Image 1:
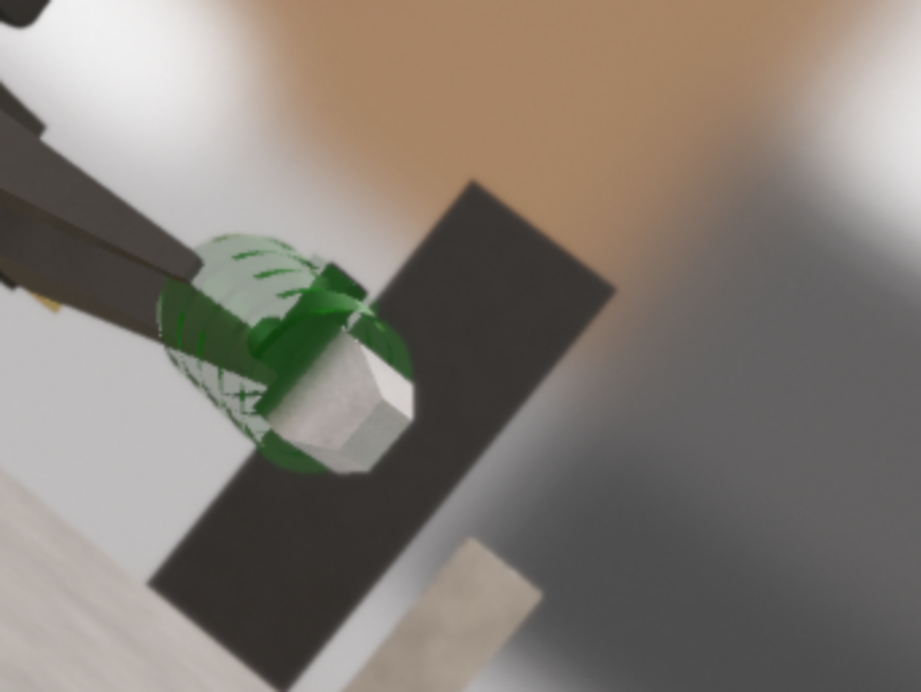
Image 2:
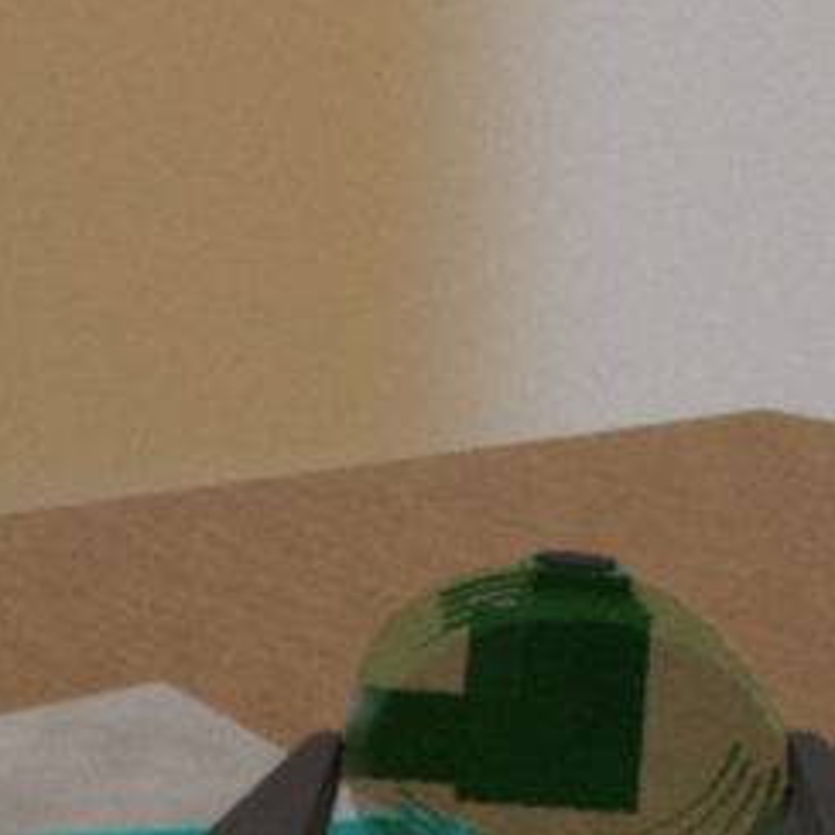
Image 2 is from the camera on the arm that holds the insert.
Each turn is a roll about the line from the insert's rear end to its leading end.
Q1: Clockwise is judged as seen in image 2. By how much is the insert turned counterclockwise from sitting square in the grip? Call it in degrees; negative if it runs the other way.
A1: -5

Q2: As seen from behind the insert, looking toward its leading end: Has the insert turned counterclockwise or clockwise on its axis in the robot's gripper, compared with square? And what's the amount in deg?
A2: clockwise, 5 degrees

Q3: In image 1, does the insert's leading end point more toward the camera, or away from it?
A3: toward
